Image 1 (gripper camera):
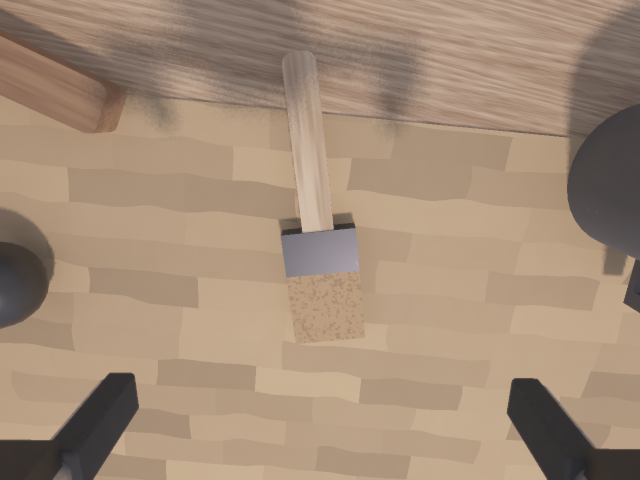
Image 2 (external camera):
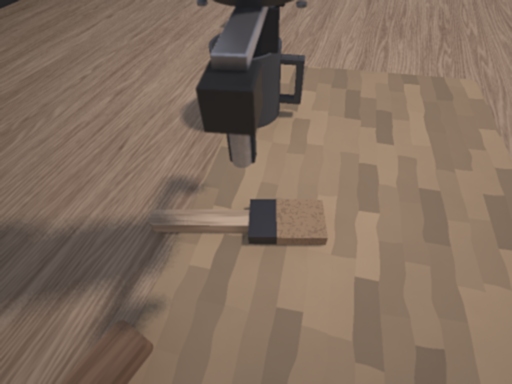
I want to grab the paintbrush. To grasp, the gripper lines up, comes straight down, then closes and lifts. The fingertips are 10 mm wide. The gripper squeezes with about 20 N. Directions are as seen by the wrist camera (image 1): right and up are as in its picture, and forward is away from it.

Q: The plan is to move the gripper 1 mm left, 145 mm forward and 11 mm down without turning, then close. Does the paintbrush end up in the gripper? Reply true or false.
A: true
